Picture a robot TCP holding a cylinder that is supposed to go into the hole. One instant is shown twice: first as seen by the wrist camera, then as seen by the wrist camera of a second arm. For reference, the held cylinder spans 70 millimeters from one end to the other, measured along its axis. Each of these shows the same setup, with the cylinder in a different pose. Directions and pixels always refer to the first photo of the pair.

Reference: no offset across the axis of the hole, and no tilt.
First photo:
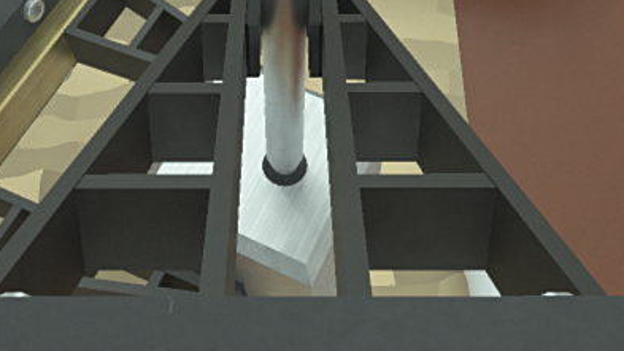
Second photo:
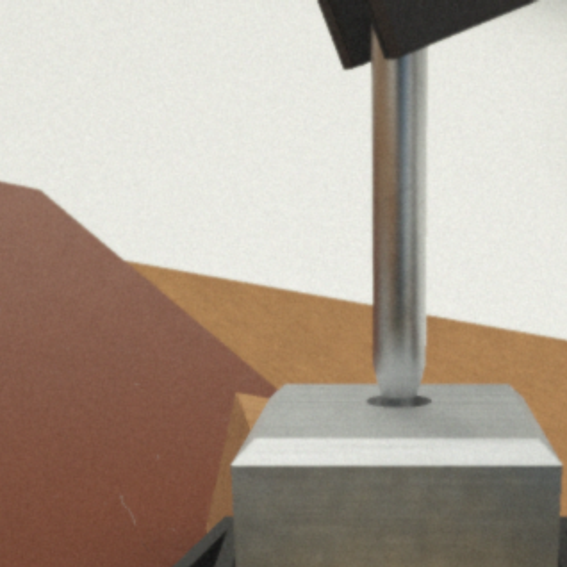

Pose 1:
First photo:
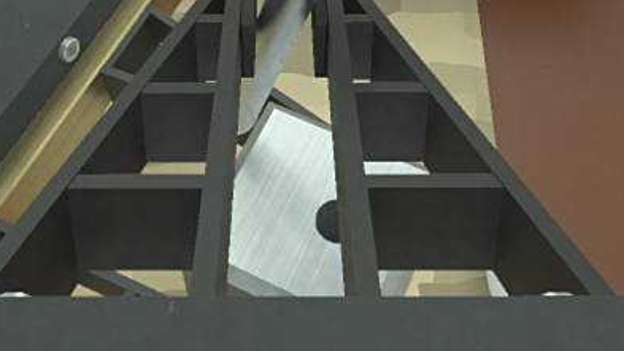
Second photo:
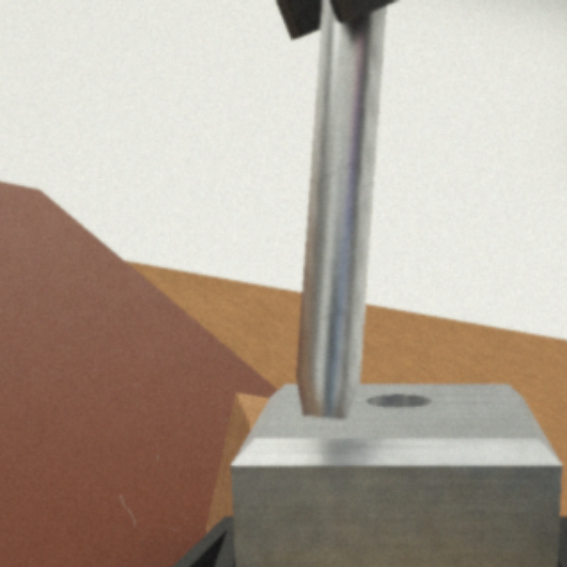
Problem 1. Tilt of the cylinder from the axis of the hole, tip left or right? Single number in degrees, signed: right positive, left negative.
-12
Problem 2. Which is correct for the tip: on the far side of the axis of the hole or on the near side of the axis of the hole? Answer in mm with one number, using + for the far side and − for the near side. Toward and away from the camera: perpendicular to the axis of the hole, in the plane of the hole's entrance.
15.6
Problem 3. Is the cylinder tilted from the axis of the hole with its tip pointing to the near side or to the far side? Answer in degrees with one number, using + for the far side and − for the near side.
11
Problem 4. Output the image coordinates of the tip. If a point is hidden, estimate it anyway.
(233, 123)

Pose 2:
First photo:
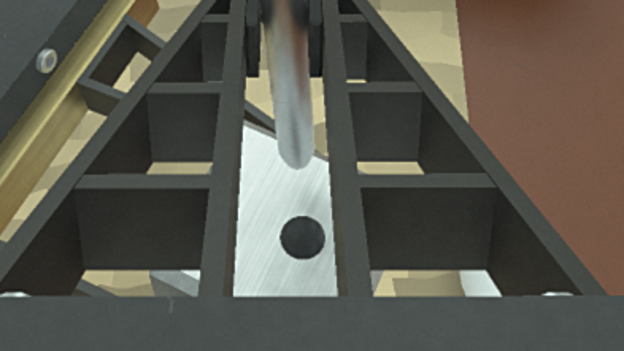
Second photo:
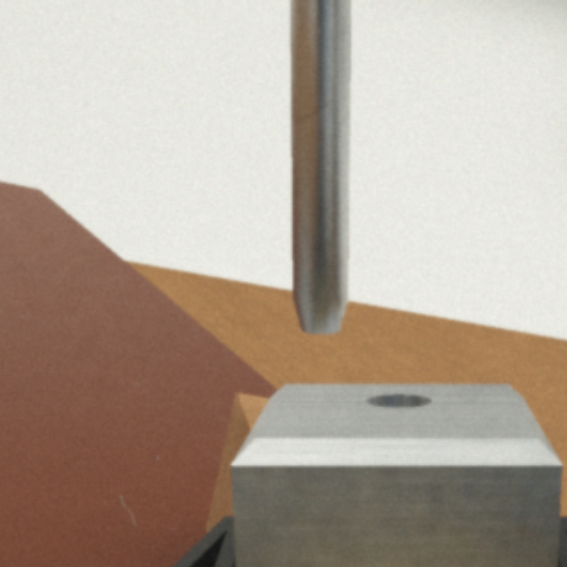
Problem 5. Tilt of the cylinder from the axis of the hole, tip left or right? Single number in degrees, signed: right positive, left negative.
4
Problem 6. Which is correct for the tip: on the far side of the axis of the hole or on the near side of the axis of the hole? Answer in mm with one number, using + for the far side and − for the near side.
9.6
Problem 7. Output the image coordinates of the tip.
(297, 158)

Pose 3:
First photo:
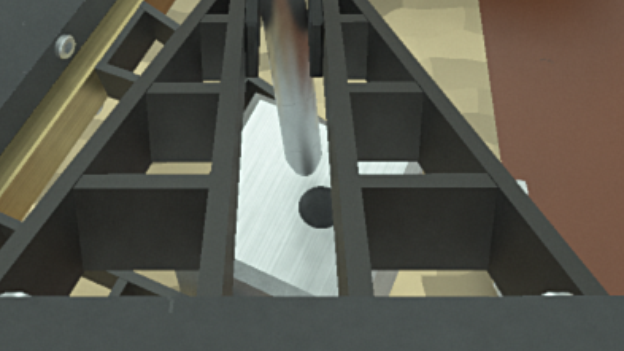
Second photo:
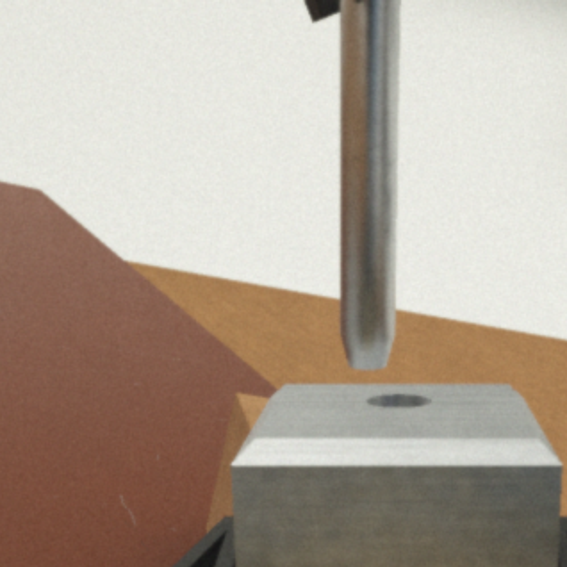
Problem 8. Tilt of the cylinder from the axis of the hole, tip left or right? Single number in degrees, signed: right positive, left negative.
3
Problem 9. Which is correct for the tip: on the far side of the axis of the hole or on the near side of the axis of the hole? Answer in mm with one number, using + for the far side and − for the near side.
5.0
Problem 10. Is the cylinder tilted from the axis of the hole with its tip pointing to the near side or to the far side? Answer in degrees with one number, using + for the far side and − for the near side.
0
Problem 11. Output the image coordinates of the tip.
(304, 164)

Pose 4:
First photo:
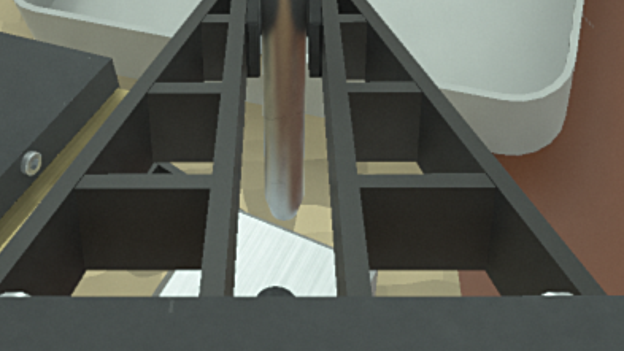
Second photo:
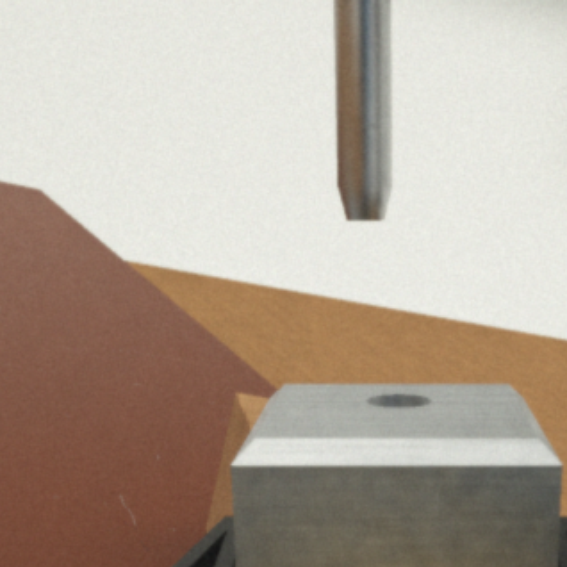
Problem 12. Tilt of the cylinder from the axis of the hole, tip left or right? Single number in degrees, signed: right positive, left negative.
1
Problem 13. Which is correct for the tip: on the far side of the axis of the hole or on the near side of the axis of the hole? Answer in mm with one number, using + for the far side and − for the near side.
3.4
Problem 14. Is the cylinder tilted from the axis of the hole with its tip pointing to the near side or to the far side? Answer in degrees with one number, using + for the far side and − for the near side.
-1
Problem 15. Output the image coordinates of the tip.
(284, 209)

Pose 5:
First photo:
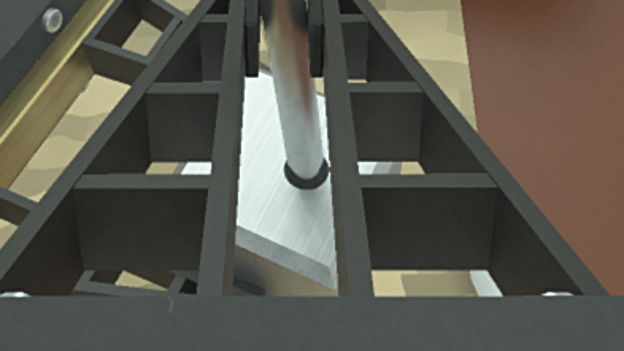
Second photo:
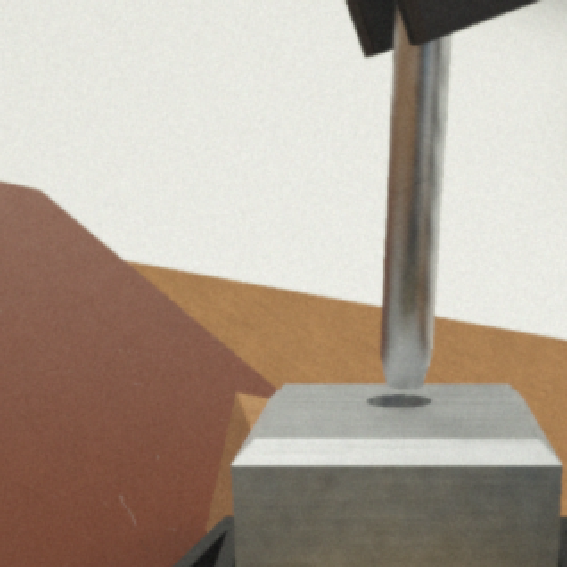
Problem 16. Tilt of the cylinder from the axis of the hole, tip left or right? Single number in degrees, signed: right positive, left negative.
5
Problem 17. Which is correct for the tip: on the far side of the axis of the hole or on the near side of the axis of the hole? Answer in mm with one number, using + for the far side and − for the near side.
-0.7
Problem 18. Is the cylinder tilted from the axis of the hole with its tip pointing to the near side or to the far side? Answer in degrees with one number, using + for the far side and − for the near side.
1
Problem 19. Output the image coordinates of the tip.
(306, 167)
